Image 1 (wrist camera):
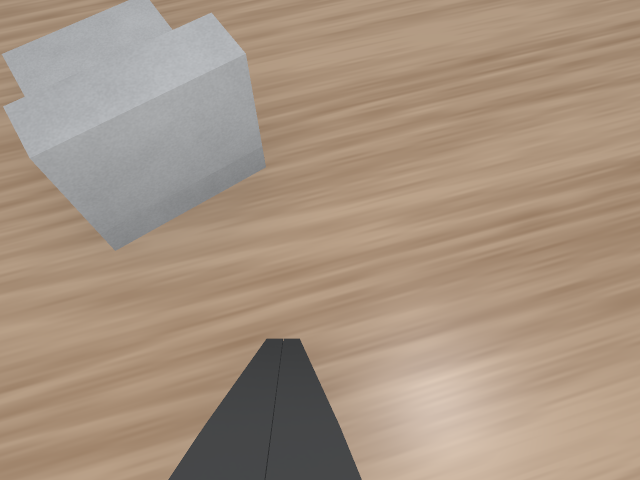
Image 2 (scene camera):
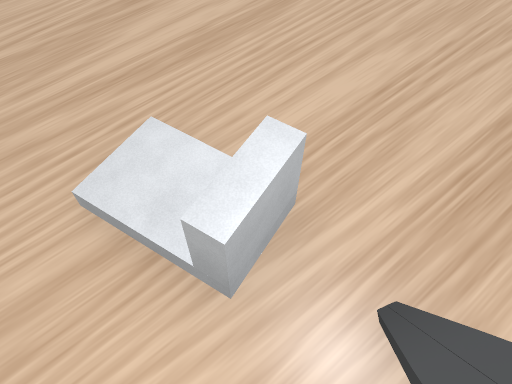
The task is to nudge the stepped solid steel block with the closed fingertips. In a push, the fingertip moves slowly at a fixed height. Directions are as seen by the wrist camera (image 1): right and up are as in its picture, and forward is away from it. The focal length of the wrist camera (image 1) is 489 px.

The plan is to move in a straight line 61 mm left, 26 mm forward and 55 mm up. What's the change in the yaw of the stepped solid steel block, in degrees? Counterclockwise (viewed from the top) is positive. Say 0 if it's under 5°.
-28

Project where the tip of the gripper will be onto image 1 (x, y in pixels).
[103, 160]
